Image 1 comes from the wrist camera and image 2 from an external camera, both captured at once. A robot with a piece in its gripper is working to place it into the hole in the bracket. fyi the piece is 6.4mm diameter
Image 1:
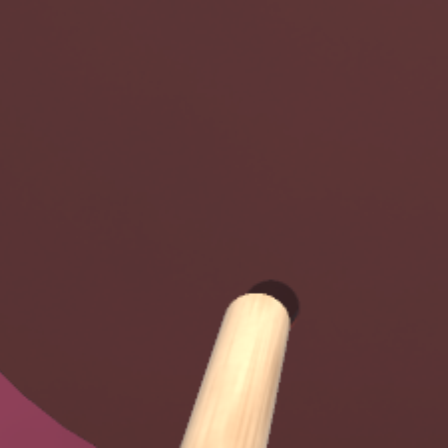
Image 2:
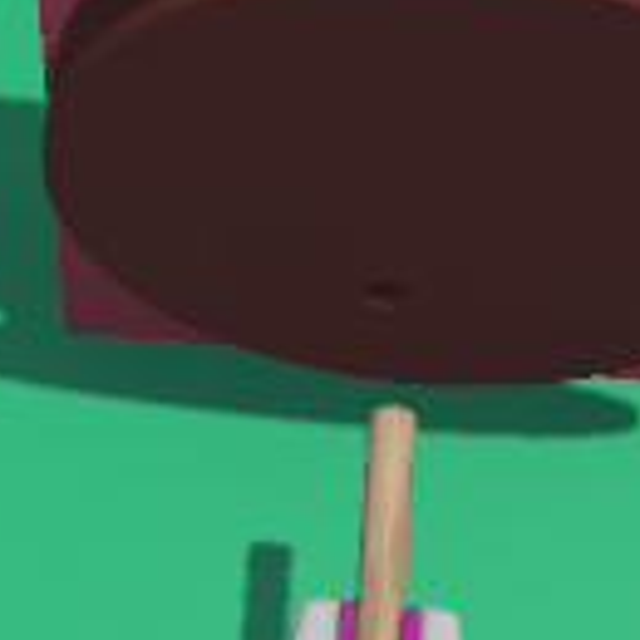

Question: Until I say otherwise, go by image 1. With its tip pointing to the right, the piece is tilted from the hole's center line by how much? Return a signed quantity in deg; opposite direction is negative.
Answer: -1

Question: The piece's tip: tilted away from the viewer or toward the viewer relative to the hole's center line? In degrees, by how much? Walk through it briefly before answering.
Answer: Tip at (257, 320)
10 mm back along its center line: (240, 385)
If it were straight, that would be at (240, 376)
The difference has a component of 8.2 px away from the viewer
At about 11.28 px/mm, that's 8.2 / 11.28 = 0.7 mm
Its back end leans asin(0.7 / 10) = 4° that way, so its tip points toward the viewer
Final answer: Toward, 4°

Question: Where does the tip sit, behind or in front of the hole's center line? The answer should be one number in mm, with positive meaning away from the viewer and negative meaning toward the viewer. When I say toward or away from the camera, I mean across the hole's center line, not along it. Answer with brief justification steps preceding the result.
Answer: Image 1: tip at (257, 320), hole at (271, 307)
Image 2: tip at (393, 413), hole at (384, 295)
Let g be the gap along the axis, d the offset away from image 1's camera, and s the offset to the right in image 1
s ≈ -1.0 mm
In image 1 it looks 1.4 mm out along the axis: 0.45 g + 0.89 d + 0.01 s = 1.4
In image 2 it looks 15.5 mm out along the axis: 0.87 g + 0.46 d + 0.16 s = 15.5
Solving: g = 23.4 mm, d = -10.3 mm
Final answer: -10.3
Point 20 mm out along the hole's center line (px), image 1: (244, 399)
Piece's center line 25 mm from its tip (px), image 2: (380, 594)
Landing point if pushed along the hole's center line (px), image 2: (403, 261)
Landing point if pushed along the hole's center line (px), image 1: (286, 229)
